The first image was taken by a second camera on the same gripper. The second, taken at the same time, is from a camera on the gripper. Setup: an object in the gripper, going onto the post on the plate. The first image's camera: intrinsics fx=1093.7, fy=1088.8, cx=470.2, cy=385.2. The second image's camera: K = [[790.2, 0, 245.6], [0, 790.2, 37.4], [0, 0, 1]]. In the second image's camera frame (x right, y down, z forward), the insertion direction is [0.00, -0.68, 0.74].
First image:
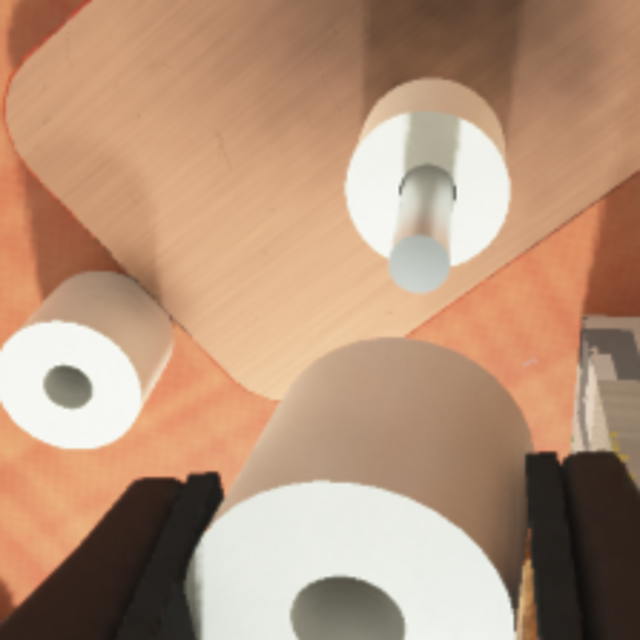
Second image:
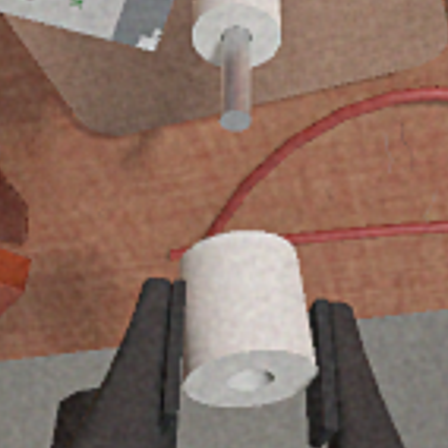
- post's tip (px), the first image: (419, 264)
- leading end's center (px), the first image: (403, 455)
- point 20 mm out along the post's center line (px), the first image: (408, 348)
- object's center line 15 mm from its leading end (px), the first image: (362, 578)
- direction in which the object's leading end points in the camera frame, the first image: [0.11, -0.46, 0.88]
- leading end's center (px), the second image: (237, 262)
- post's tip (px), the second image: (235, 121)
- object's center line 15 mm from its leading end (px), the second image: (247, 351)
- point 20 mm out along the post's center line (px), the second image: (234, 205)
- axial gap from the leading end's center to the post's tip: 33 mm
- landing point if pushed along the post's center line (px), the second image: (238, 112)
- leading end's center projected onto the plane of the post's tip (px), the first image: (421, 288)
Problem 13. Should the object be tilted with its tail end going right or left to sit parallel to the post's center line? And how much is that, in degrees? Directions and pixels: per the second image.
left, 6°
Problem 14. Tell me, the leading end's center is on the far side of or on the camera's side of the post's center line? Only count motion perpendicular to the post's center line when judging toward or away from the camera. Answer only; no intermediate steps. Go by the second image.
camera's side
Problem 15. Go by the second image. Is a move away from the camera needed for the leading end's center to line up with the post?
yes
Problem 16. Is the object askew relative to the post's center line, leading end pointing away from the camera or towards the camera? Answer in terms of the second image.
towards
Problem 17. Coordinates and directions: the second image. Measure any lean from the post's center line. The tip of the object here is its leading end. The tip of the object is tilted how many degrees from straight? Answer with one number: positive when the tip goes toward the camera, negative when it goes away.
+2°
